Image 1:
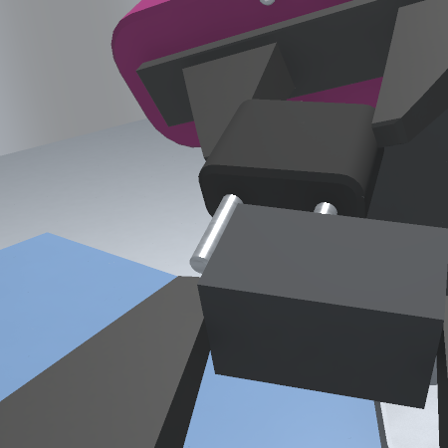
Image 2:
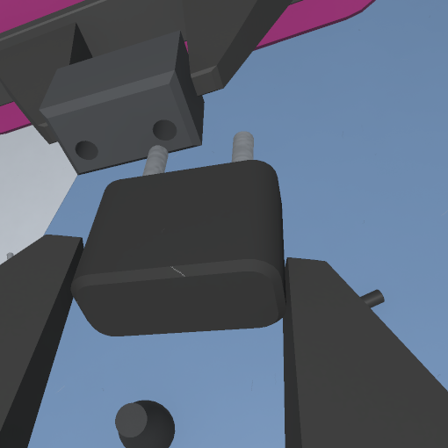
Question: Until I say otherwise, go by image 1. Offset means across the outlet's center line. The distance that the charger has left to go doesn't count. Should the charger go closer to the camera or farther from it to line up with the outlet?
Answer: Closer
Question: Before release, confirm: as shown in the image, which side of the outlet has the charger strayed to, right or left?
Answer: Left
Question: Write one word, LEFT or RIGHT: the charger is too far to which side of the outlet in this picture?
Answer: LEFT
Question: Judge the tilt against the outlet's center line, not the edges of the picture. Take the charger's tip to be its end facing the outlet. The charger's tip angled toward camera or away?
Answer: away
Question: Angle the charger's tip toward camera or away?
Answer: toward
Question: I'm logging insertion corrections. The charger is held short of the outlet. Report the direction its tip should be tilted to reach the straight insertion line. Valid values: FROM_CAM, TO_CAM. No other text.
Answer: TO_CAM
